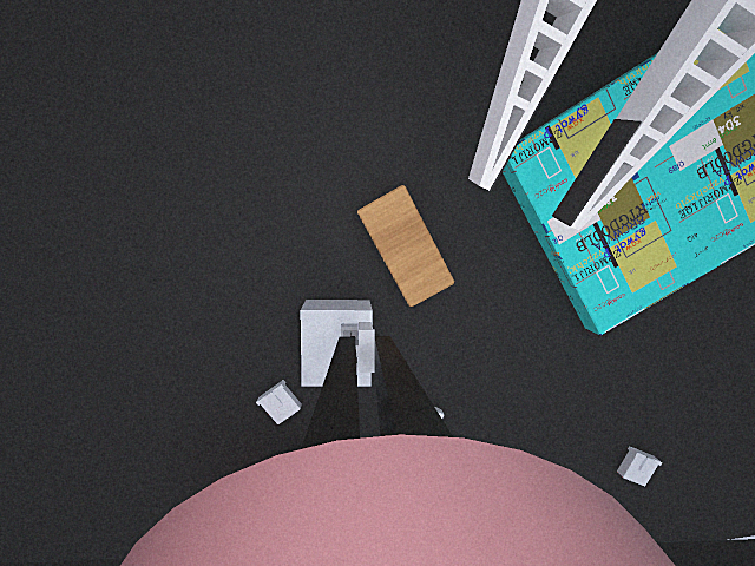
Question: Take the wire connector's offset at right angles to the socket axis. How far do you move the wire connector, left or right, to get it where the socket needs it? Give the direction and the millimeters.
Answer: 6.2 mm left

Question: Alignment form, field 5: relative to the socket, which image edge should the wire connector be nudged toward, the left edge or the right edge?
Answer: Left edge

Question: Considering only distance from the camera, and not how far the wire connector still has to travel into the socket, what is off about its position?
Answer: It is too close to the camera

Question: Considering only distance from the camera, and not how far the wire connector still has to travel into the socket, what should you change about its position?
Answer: Move it farther from the camera

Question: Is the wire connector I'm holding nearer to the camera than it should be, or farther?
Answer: It's nearer than it should be.
